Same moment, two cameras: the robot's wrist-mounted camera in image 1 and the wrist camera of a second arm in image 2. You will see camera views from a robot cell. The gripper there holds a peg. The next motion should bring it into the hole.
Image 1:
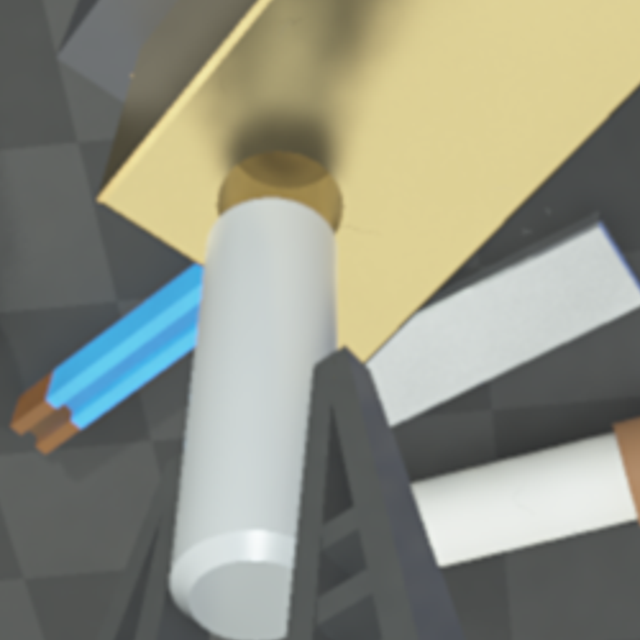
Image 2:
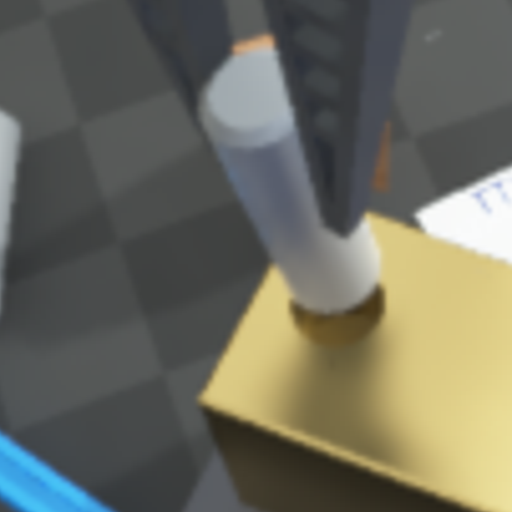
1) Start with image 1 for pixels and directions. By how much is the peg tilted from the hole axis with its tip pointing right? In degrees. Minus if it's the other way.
-1

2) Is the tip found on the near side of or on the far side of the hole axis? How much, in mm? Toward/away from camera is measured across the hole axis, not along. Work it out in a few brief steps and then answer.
Image 1: tip at (272, 241), hole at (280, 207)
Image 2: tip at (334, 273), hole at (337, 303)
Let g be the gap along the axis, d the offset away from image 1's camera, and s the offset to the right in image 1
s ≈ -0.5 mm
In image 1 it looks 4.2 mm out along the axis: 0.52 g + 0.86 d = 4.2
In image 2 it looks 0.5 mm across the axis (right is positive): -1.0 d - 0.06 s = 0.5
Solving: g = 8.9 mm, d = -0.5 mm
So: Near side, 0.5 mm

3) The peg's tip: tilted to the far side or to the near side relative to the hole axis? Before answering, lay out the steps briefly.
If it were straight, the peg would be seen about 32° from end-on
It's seen about 39° from end-on
Its rear end leans 39 - 32 = 7° to the far side, so its tip points to the near side
So: Near side

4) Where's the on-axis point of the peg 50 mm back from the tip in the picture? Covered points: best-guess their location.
(254, 574)

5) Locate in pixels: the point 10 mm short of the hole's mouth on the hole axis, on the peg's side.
(276, 250)

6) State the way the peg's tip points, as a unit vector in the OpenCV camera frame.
[-0.02, -0.63, 0.78]

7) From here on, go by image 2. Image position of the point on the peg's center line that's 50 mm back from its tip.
(258, 103)

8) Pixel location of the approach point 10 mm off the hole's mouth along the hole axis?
(331, 273)

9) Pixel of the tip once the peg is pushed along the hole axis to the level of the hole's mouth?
(340, 300)

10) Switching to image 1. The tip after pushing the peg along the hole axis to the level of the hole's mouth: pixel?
(276, 203)
